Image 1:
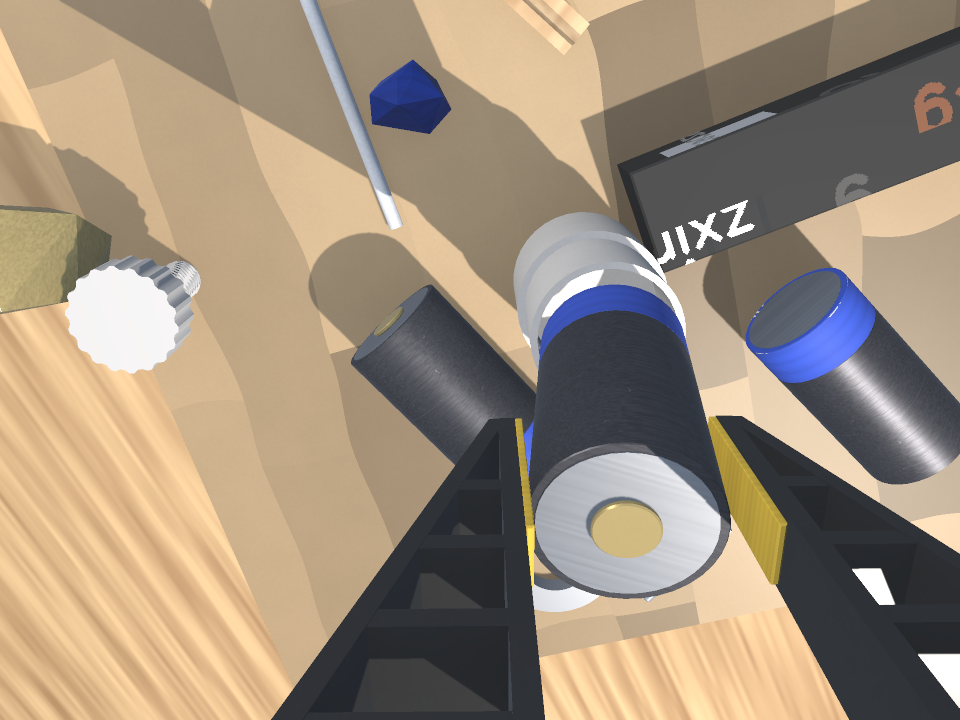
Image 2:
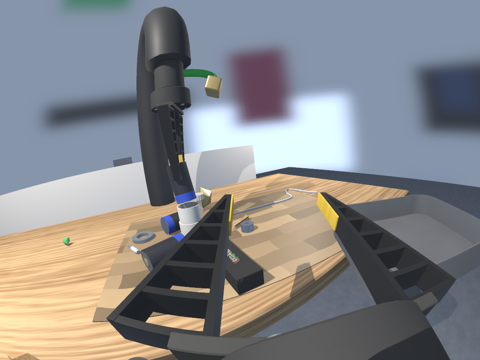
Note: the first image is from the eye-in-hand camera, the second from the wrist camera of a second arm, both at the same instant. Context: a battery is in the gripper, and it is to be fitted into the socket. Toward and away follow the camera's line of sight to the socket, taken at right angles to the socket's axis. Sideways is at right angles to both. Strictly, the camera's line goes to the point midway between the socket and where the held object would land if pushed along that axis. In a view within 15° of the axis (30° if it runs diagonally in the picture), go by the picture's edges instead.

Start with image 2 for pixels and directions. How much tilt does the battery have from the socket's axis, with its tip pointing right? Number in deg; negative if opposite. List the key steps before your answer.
Tip at (186, 200)
30 mm back along its center line: (181, 182)
If it were straight, that would be at (183, 182)
The difference has a component of 2.3 px left
At about 0.62 px/mm, that's 2.3 / 0.62 = 3.7 mm
Its rear end leans asin(3.7 / 30) = 7° that way, so its tip points right
Final answer: 7

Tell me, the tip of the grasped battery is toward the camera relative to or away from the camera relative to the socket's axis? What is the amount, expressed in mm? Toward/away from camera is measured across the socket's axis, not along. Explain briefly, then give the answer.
Image 2: tip at (186, 200), socket at (187, 205)
Image 1: tip at (611, 349), socket at (607, 337)
Let g be the gap along the axis, d the offset away from image 2's camera, and s the offset to the right in image 2
s ≈ -0.3 mm
In image 2 it looks 7.2 mm out along the axis: 0.96 g + 0.27 d = 7.2
In image 1 it looks -0.3 mm across the axis (right is positive): -0.97 d + 0.25 s = -0.3
Solving: g = 7.4 mm, d = 0.2 mm
Final answer: 0.2 mm away

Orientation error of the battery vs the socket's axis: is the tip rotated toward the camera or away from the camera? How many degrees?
8° toward
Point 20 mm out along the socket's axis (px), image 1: (622, 367)
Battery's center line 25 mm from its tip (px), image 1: (616, 407)
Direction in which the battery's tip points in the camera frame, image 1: [0.12, -0.49, 0.87]
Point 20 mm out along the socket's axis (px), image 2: (185, 193)
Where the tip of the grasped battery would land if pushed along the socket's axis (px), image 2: (187, 205)
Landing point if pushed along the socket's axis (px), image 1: (607, 338)

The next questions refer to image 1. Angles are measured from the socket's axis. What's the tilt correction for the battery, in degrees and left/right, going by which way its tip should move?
9° left

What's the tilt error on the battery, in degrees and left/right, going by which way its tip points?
9° right

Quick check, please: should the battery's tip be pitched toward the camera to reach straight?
No
